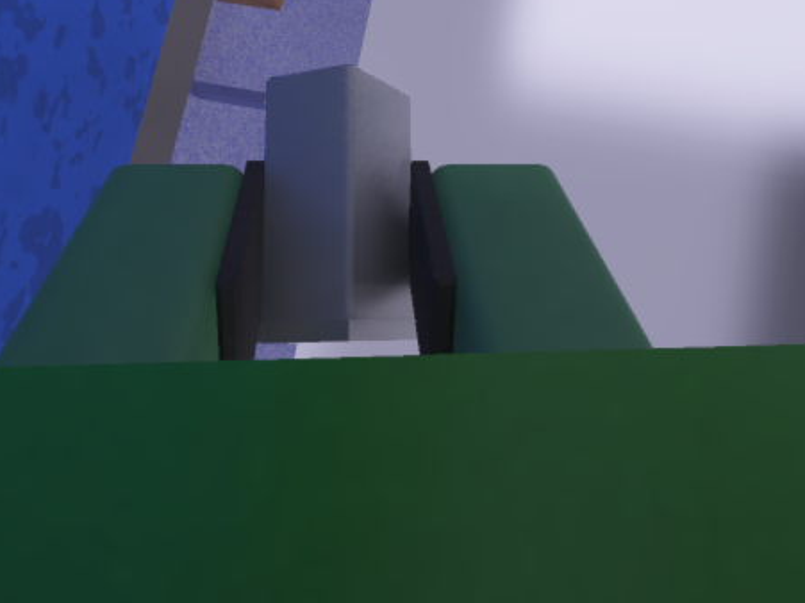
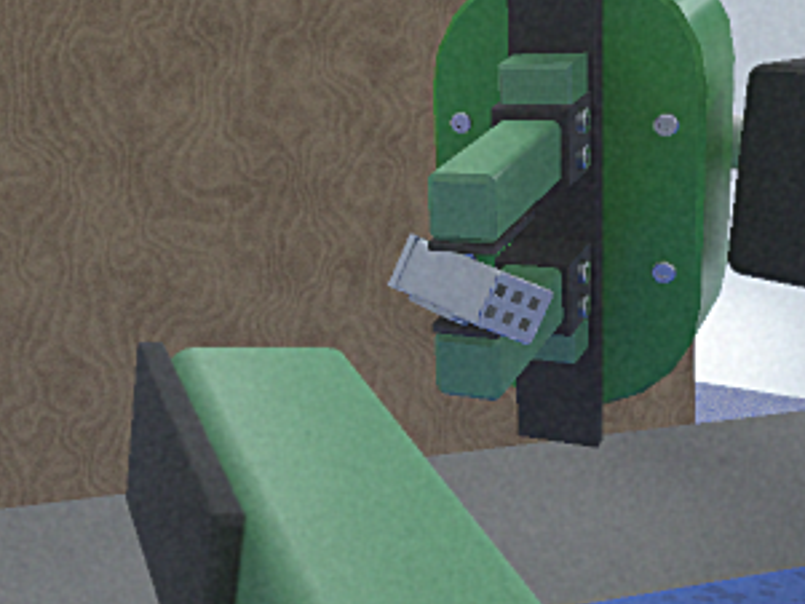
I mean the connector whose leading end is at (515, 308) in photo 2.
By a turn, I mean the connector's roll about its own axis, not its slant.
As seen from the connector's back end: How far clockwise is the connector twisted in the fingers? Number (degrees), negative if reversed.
-31

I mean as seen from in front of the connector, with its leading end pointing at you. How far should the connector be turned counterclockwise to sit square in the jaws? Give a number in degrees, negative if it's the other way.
+31

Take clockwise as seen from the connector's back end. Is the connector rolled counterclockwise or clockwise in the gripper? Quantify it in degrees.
31° counterclockwise

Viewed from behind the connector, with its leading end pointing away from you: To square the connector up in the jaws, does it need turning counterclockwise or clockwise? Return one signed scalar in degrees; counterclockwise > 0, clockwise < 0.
-31
